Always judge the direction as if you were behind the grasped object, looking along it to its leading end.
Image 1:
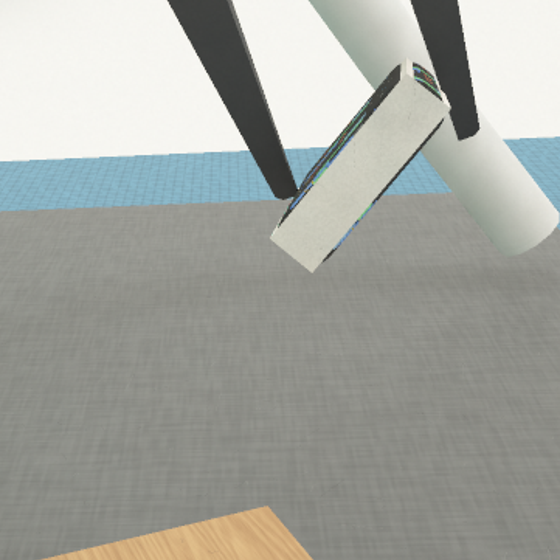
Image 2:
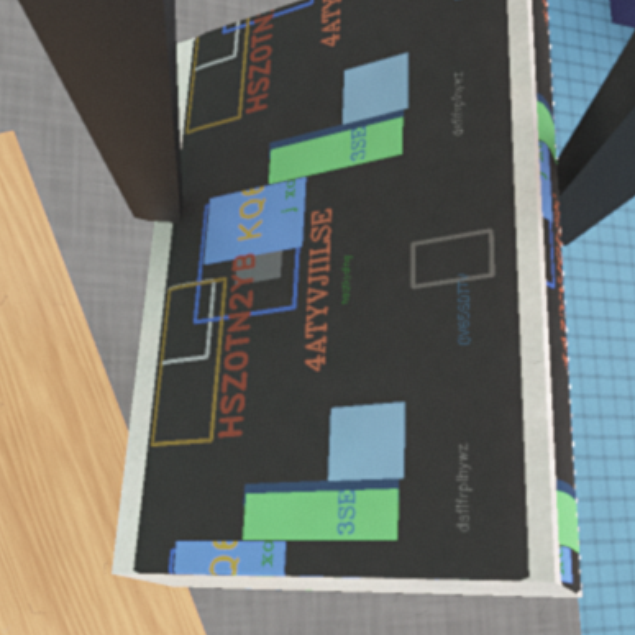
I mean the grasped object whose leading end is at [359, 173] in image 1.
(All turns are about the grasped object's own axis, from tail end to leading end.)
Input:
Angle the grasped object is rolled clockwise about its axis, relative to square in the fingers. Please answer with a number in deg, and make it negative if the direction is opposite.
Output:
32

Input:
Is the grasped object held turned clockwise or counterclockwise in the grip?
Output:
Clockwise
